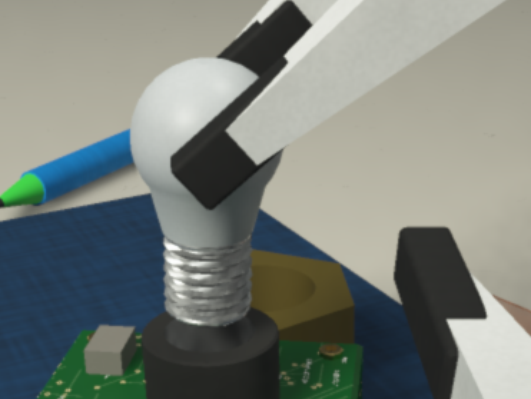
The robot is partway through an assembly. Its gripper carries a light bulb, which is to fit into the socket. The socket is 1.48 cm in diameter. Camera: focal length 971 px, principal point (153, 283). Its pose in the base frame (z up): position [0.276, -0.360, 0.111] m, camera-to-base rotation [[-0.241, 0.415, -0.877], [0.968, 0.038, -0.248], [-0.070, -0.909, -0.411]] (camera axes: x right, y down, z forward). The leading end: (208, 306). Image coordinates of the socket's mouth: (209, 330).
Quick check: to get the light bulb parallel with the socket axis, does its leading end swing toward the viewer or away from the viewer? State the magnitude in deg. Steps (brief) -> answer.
If it were straight, the light bulb would be seen about 64° from end-on
It's seen about 60° from end-on
Its upper end leans 64 - 60 = 4° toward the viewer, so its leading end points away from the viewer
Final answer: Toward, 4 degrees
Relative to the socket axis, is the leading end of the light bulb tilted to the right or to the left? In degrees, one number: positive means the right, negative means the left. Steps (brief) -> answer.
Leading end at (208, 306)
30 mm back along its center line: (206, 127)
If it were straight, that would be at (198, 123)
The difference has a component of 8.1 px to the right
At about 6.84 px/mm, that's 8.1 / 6.84 = 1.2 mm
Its upper end leans asin(1.2 / 30) = 2° that way, so its leading end points to the left
Final answer: -2
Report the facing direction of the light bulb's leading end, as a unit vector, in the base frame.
[-0.06, -0.05, -1.00]
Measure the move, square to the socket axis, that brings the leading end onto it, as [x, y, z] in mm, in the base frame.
[-0.2, 0.0, 0.0]
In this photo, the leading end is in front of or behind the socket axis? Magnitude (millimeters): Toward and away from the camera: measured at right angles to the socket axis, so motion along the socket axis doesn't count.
In front, 0.2 mm
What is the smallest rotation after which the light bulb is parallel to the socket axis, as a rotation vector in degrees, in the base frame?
[3, -3, 0]
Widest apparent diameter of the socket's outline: 91 px
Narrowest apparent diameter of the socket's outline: 42 px
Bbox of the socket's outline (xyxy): [164, 310, 255, 352]
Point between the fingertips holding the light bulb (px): (183, 154)
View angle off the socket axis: 63 degrees
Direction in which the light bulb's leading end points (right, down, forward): [0.03, 0.88, 0.47]
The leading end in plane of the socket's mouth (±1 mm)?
No
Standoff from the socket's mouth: 4.4 mm
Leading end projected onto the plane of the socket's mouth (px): (209, 331)
